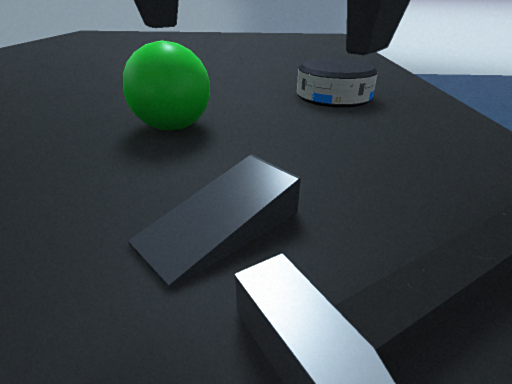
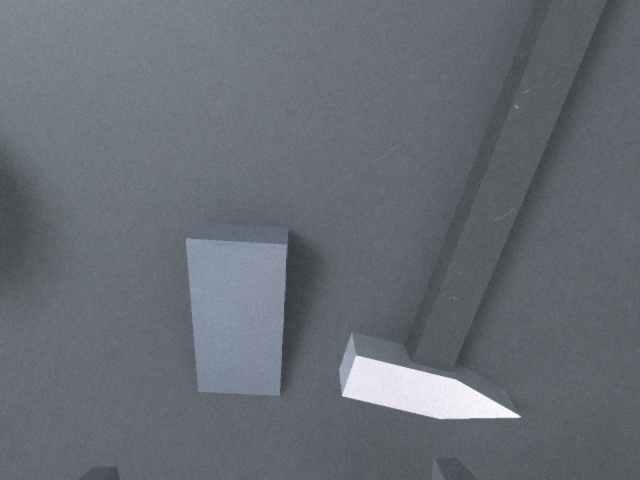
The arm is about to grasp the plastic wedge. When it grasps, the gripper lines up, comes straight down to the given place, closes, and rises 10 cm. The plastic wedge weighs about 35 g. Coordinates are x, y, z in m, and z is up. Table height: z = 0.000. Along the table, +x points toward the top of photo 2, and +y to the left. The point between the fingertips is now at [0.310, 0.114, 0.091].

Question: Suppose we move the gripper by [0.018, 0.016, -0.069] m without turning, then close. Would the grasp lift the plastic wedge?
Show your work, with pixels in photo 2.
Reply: Open fingertips: [137, 305] and [350, 301]
Their height above the table: 0.023 m
Way in: clear.
Between the pads: nothing. They close 0.004 m short of it.
Answer: No

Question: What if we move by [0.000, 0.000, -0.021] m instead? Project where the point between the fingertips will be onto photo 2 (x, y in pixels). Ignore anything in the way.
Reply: [281, 424]
